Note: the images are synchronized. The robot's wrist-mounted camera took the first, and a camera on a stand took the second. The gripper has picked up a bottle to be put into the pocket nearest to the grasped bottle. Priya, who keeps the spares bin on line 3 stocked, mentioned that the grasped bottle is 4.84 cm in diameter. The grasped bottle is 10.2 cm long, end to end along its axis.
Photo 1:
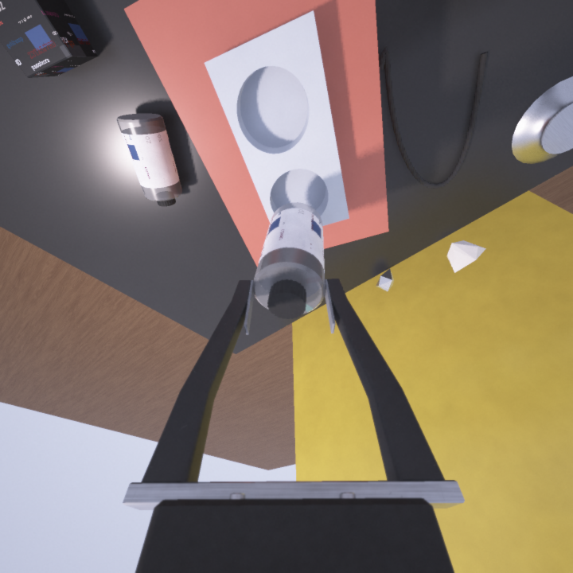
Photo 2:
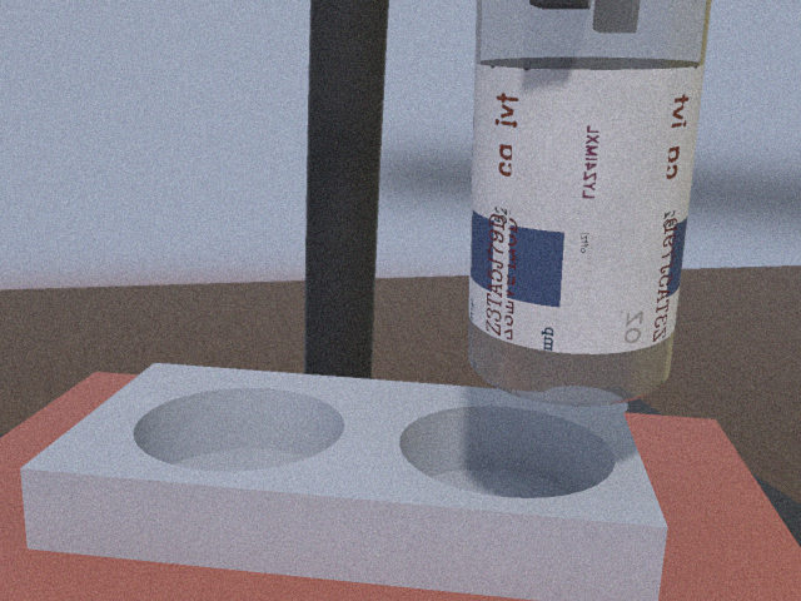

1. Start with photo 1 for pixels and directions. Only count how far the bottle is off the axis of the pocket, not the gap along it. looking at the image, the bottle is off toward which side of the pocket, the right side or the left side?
the left side

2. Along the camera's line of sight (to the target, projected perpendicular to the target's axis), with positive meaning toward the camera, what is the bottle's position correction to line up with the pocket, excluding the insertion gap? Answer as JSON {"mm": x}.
{"mm": 14.2}

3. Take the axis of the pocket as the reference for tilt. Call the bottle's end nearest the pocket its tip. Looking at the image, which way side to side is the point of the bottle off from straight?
Right
